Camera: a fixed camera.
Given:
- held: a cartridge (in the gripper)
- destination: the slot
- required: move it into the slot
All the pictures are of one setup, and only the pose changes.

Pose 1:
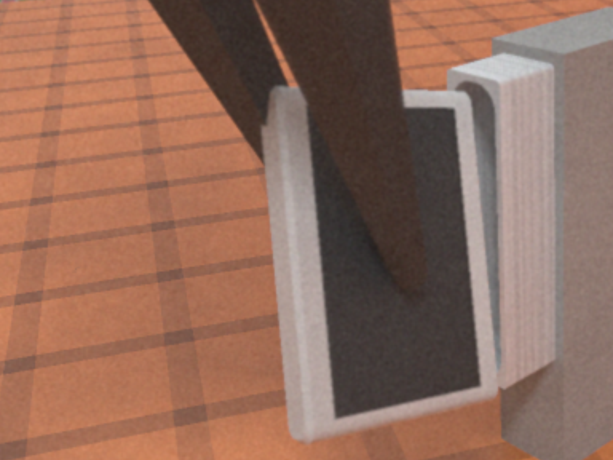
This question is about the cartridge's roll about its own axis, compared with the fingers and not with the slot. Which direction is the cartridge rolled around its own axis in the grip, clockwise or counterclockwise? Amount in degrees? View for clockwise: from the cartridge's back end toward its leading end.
20° counterclockwise
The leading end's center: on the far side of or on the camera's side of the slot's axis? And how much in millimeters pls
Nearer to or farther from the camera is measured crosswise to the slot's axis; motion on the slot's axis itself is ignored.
6.7 mm to the camera's side
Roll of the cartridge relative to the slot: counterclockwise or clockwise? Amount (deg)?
20° counterclockwise
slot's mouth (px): x=477, y=235
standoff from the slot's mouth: 6.9 mm

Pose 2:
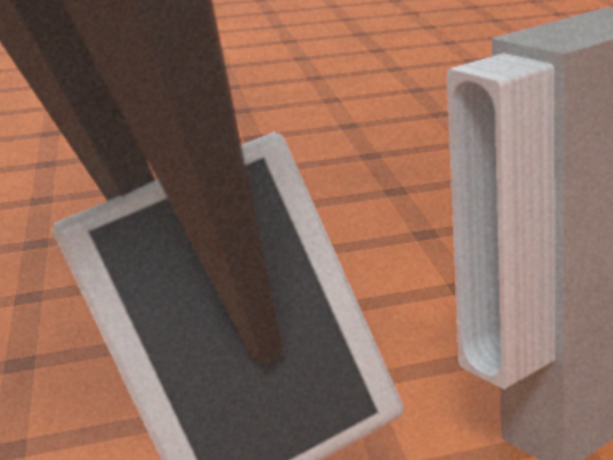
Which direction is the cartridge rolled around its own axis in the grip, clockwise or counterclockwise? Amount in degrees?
29° counterclockwise
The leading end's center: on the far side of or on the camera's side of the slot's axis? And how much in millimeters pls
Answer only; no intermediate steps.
7.5 mm to the far side
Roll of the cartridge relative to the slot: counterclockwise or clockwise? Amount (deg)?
25° counterclockwise
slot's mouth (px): x=477, y=235
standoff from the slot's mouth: 27.6 mm

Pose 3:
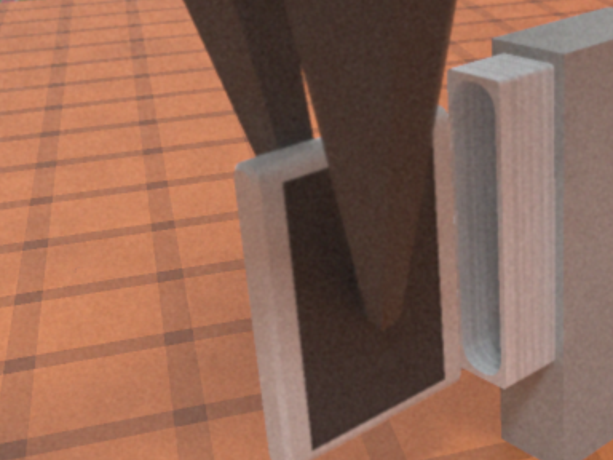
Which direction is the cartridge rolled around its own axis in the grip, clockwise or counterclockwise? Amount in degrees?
15° counterclockwise
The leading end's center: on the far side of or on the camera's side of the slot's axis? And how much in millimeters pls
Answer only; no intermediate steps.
0.3 mm to the camera's side
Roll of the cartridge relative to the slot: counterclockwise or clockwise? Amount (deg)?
0°
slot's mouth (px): x=477, y=235
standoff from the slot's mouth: 8.6 mm

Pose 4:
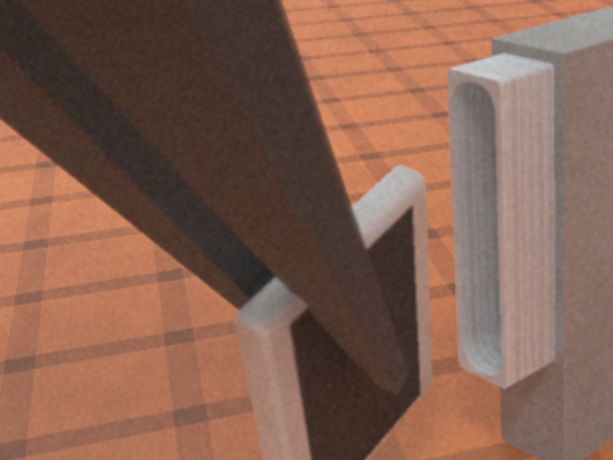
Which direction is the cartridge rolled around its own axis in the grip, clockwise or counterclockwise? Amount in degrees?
14° clockwise
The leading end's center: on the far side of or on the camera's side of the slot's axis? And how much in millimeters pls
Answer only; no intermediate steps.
2.1 mm to the far side
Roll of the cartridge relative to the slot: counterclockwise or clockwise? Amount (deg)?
14° clockwise
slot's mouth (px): x=477, y=235
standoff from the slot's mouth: 16.4 mm

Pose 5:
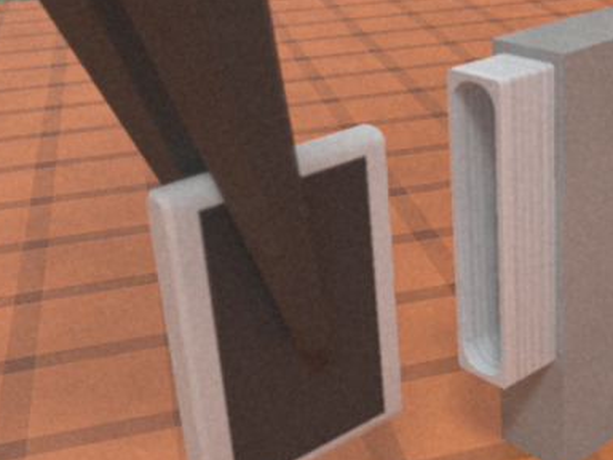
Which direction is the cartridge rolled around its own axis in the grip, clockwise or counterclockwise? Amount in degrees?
0°
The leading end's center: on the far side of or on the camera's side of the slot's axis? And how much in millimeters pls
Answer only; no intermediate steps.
0.0 mm
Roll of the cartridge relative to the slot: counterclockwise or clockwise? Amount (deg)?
0°
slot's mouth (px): x=477, y=235
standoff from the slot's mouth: 23.7 mm

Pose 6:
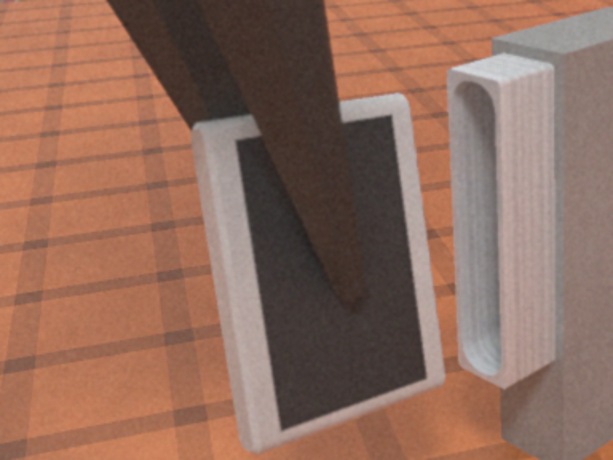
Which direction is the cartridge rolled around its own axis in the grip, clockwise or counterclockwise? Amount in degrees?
14° counterclockwise
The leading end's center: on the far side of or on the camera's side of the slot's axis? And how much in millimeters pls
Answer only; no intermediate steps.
4.6 mm to the far side
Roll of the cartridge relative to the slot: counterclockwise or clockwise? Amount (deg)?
14° counterclockwise
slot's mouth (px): x=477, y=235
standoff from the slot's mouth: 10.2 mm

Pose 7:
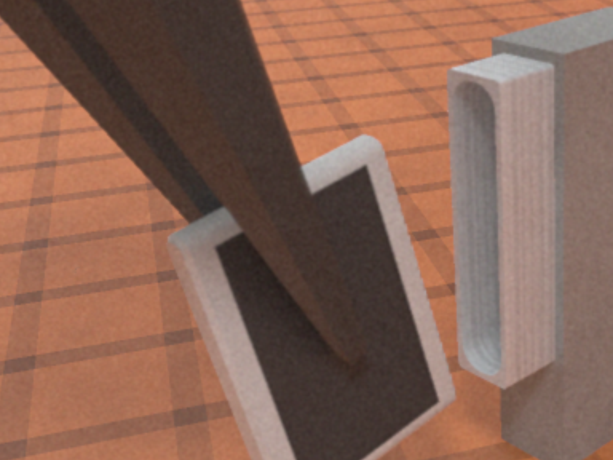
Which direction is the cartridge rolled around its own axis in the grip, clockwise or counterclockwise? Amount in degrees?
8° counterclockwise
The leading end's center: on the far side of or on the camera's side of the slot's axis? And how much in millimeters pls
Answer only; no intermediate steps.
4.2 mm to the far side
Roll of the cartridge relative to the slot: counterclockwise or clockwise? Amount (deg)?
8° counterclockwise
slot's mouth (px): x=477, y=235
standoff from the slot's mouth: 14.9 mm

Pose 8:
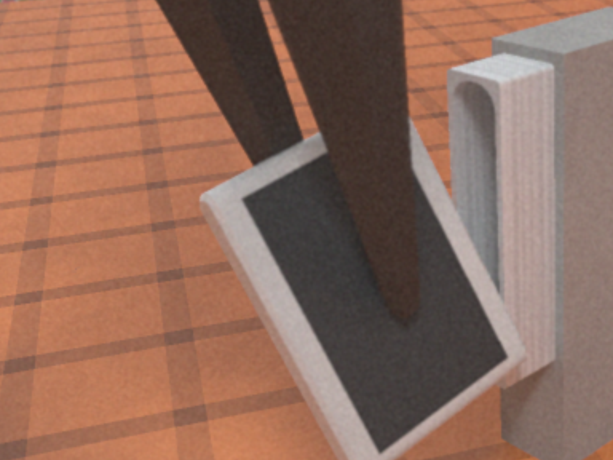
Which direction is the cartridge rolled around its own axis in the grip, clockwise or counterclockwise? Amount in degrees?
25° counterclockwise
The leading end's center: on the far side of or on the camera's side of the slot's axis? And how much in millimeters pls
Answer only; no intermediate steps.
1.6 mm to the camera's side
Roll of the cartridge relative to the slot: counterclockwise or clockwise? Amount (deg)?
25° counterclockwise
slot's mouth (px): x=477, y=235
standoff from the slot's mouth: 4.9 mm
